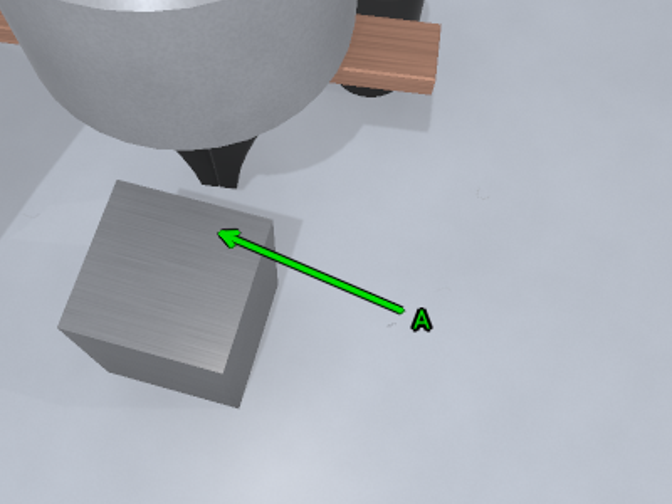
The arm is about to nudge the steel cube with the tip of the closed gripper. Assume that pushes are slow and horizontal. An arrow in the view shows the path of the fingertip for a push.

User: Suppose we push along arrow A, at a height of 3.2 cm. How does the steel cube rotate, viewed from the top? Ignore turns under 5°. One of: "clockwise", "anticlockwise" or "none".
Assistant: anticlockwise

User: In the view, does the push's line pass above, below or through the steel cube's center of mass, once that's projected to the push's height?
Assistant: Above it

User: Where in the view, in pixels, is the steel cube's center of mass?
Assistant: (182, 303)

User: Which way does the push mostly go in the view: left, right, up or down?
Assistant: left
